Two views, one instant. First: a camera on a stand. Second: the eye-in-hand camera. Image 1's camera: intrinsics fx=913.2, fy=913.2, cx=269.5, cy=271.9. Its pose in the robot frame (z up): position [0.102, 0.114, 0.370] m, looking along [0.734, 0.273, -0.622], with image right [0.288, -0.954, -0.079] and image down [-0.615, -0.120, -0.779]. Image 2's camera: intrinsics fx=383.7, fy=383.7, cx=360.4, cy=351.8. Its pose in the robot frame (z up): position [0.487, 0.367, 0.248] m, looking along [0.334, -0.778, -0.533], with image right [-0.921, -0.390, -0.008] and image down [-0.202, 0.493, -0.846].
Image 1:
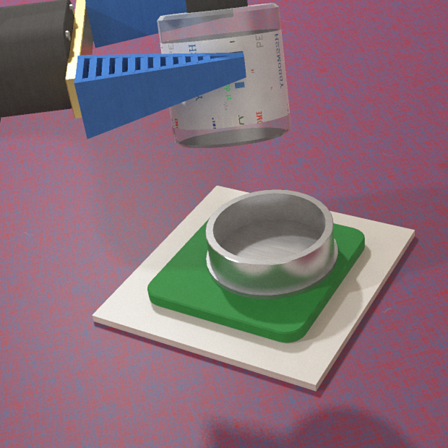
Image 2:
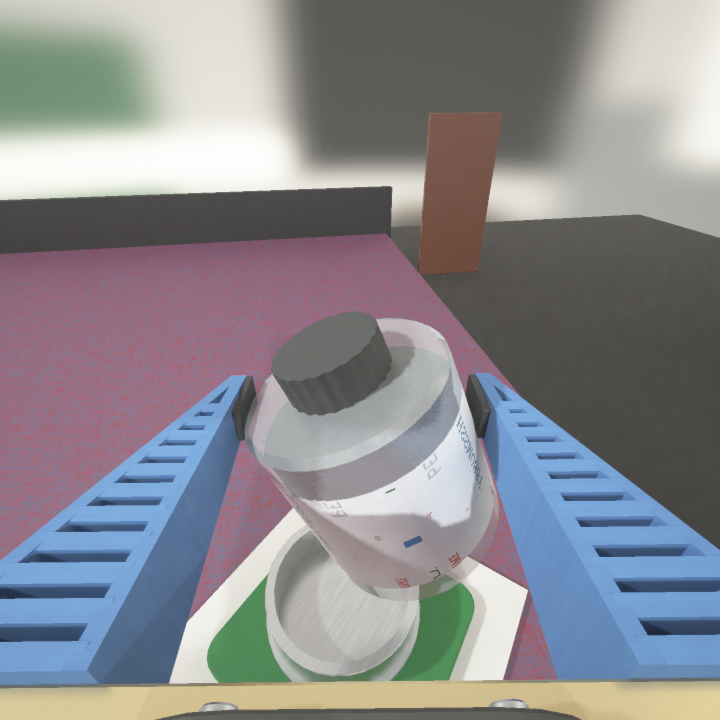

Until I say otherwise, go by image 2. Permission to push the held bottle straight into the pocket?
Not yet. Swing the held bottle's back end 21 degrees right, pivoting on its lower end. Move the held bottle 29.9 mm left and 15.3 mm away from the camera. Then slide it straight in.
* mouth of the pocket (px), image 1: (269, 225)
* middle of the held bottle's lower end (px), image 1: (232, 137)
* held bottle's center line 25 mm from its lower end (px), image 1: (227, 91)
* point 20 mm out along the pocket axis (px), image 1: (266, 198)
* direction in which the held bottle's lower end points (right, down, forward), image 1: [0.11, 0.95, 0.29]
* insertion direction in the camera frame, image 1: [0.08, 0.78, 0.62]
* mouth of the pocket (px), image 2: (342, 581)
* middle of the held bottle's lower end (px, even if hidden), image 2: (411, 510)
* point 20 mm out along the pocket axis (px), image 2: (340, 560)
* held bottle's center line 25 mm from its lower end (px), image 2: (388, 468)
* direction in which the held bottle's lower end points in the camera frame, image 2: [0.37, 0.79, 0.49]
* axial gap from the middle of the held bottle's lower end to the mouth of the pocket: 81.9 mm
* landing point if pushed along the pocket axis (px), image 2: (400, 615)
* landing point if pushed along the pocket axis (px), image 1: (247, 256)
